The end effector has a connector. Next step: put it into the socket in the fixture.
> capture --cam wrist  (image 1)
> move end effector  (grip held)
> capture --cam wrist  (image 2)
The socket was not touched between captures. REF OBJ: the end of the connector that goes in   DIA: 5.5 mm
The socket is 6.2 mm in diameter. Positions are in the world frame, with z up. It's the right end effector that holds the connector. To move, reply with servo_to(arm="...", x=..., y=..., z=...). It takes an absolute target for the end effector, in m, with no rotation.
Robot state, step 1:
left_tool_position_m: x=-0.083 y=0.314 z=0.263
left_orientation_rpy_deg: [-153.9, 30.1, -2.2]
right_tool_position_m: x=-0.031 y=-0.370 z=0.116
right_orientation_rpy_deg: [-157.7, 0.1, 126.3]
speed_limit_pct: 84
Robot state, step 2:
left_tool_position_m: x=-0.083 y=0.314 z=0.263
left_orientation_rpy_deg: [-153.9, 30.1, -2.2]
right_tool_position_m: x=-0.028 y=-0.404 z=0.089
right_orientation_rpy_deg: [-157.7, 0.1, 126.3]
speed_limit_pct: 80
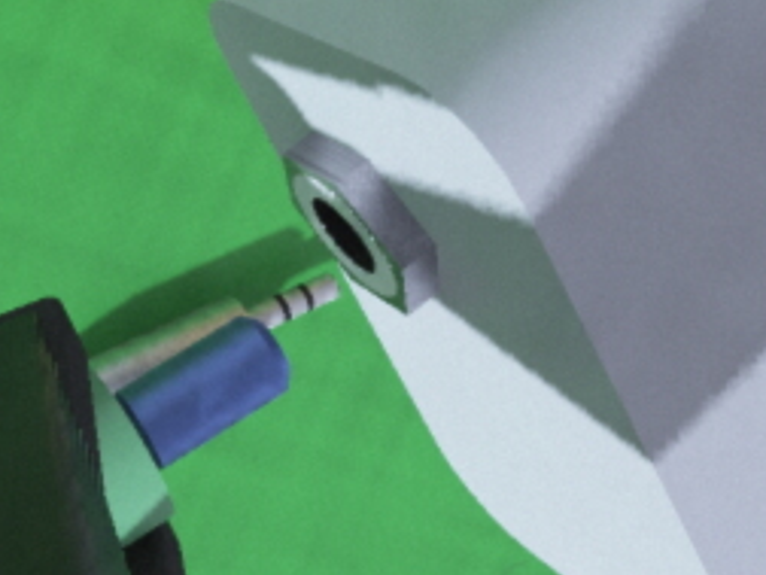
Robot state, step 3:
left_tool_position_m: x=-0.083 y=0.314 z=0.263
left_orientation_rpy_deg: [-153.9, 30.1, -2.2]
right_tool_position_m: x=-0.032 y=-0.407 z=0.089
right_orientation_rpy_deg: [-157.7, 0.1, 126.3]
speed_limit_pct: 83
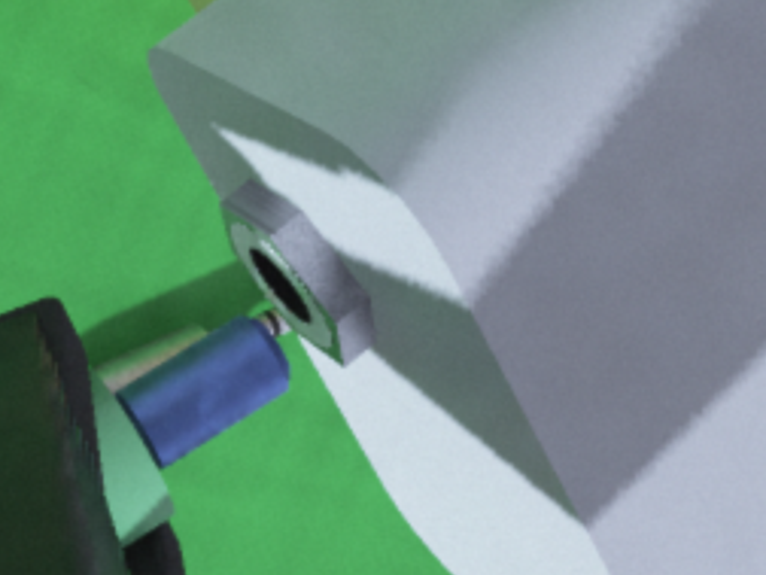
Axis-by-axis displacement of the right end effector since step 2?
x=-0.004 y=-0.003 z=0.000
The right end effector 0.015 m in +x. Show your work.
Now at x=-0.032 y=-0.407 z=0.089
Move by x=0.015 y=0.000 z=0.000
x: -0.032 + 0.015 = -0.017
y: -0.407 + 0.000 = -0.407
z: 0.089 + 0.000 = 0.089
=> servo_to(arm="right", x=-0.017, y=-0.407, z=0.089)
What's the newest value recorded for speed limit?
83%
